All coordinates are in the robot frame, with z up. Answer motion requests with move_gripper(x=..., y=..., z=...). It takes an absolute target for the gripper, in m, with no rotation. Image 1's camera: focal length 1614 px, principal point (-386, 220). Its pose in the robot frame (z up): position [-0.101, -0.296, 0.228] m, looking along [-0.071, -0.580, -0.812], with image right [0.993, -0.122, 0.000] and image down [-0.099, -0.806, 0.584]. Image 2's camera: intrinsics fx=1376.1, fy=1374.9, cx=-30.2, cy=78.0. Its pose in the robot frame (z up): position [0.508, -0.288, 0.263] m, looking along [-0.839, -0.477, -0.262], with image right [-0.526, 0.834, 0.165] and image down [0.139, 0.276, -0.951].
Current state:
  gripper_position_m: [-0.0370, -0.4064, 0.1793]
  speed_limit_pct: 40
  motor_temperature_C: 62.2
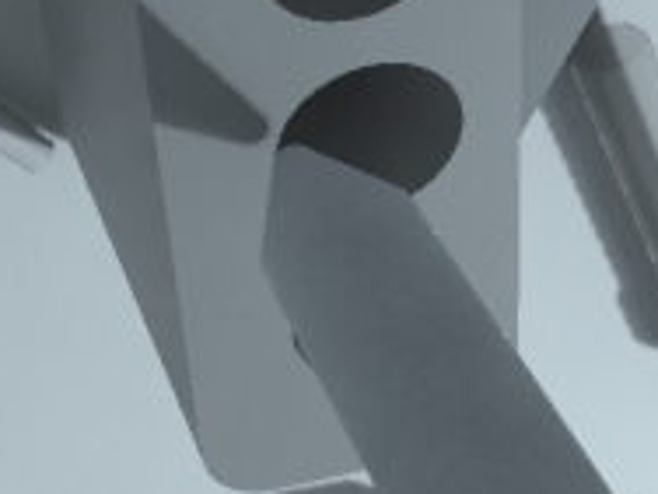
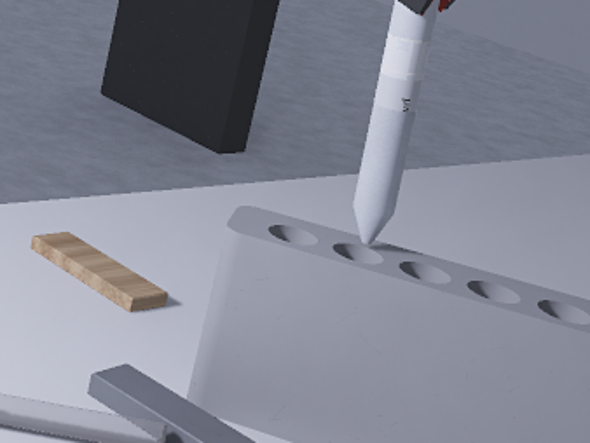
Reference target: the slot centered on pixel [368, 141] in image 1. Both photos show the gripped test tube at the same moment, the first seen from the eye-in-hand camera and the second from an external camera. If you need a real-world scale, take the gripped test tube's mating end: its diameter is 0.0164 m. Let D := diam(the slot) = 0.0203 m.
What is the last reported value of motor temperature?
62.2 C
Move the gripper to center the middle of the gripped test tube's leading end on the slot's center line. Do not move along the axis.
move_gripper(x=-0.0277, y=-0.4067, z=0.1793)
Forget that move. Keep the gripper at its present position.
move_gripper(x=-0.0370, y=-0.4064, z=0.1793)
